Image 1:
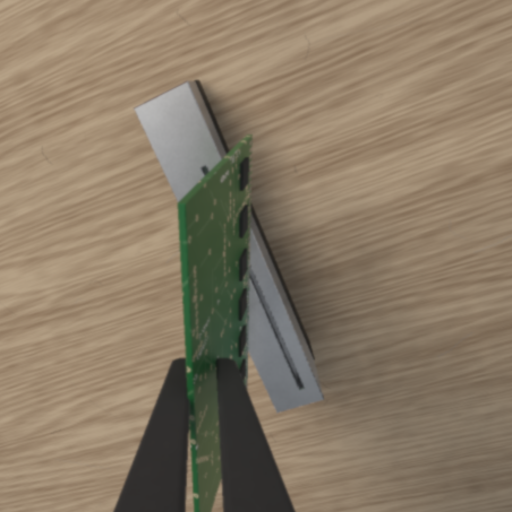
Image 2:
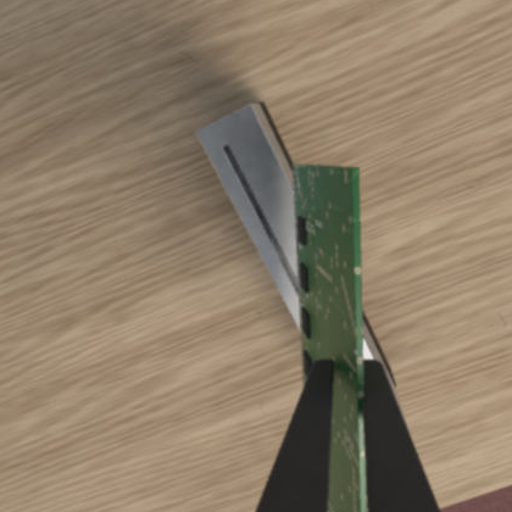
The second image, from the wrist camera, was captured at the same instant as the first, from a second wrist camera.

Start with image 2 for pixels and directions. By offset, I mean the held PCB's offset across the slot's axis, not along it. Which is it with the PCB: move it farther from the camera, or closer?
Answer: Move it closer to the camera, 8.4 mm.
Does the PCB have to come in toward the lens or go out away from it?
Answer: in
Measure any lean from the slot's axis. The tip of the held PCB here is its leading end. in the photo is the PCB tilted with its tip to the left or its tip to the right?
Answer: left
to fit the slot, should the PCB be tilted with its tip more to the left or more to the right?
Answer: right
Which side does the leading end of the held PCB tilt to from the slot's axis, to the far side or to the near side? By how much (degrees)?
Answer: far side, 7°
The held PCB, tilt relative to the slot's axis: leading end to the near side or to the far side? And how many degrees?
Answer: far side, 7°
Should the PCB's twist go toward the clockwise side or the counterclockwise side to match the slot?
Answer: counterclockwise
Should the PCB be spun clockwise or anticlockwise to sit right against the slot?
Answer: anticlockwise
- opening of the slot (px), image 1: (256, 286)
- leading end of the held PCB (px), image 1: (247, 279)
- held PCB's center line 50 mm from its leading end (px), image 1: (207, 371)
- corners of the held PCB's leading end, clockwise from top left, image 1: (247, 142), (252, 142), (247, 384), (243, 384)
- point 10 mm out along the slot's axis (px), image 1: (257, 297)
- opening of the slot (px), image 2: (290, 274)
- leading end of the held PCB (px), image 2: (301, 313)
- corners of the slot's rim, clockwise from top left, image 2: (225, 153), (230, 151), (347, 379), (342, 381)
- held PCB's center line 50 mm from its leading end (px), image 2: (343, 378)
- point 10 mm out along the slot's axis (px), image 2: (289, 284)
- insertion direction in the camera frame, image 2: [-0.02, -0.29, 0.96]
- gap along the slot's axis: 14.0 mm
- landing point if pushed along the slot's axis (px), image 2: (302, 297)
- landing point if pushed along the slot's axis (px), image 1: (246, 264)
